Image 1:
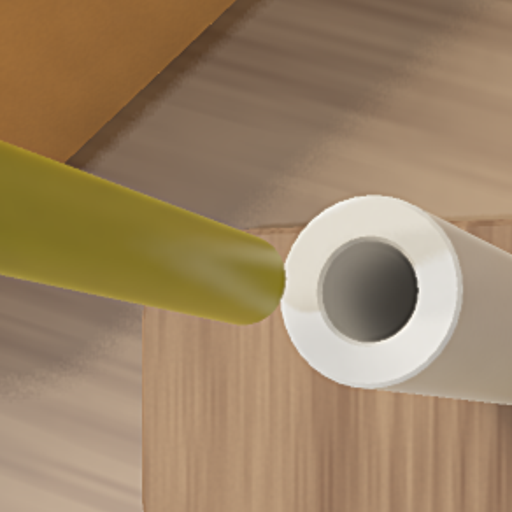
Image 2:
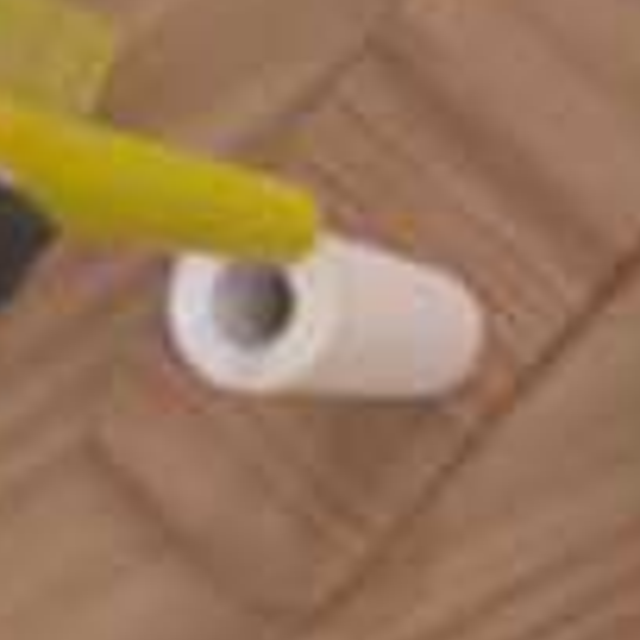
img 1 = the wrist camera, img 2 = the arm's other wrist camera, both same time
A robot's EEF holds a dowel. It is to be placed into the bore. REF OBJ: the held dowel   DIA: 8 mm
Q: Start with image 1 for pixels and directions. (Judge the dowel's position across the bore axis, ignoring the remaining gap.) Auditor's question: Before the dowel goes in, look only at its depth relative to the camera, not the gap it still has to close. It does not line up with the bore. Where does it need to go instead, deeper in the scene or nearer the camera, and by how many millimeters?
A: Nearer the camera, 9 mm

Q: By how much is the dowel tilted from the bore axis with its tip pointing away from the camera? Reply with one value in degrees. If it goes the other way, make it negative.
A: 3

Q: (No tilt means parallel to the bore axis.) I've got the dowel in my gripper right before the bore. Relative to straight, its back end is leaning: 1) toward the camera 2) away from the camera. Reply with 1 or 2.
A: 1

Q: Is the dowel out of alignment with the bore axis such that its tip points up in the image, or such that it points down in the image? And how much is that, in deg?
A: down, 1°
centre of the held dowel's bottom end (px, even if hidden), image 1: x=246, y=280
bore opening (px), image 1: x=368, y=291
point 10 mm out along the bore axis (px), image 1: x=328, y=279
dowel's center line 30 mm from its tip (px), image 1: x=85, y=234
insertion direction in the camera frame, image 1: [0.26, 0.00, 0.97]
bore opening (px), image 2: x=249, y=302
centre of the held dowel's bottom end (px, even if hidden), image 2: x=286, y=225
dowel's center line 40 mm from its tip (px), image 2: x=39, y=173
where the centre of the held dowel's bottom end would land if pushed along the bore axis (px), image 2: x=311, y=233
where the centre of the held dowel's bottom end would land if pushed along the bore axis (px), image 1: x=274, y=288
